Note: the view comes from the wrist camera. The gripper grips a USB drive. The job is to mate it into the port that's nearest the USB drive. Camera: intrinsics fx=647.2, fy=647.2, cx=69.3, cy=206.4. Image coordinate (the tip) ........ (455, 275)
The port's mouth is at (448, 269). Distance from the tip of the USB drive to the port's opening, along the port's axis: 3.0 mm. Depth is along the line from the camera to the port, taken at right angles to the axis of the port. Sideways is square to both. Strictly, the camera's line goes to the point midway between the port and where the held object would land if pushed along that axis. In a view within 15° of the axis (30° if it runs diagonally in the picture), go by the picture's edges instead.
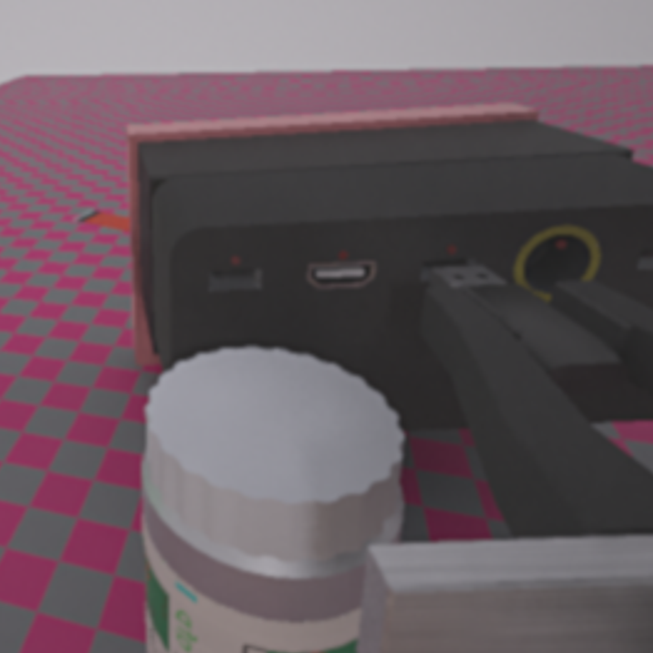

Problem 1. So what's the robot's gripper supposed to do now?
It's lined up and straight, so guide it straight in.
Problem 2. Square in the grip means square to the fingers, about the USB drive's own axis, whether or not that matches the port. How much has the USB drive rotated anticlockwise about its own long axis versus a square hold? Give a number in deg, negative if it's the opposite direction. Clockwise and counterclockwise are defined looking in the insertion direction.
0
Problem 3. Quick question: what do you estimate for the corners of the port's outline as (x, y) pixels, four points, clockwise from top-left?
(423, 261), (476, 258), (473, 277), (420, 280)
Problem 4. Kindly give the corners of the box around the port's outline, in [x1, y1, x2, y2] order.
[420, 258, 476, 280]
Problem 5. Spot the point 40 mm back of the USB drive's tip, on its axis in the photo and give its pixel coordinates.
(578, 370)
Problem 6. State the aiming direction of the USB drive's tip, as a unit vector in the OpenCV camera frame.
[0.02, -0.32, 0.95]
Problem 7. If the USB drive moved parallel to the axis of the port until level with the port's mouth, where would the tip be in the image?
(448, 269)
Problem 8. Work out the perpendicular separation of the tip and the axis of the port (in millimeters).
0.0 mm
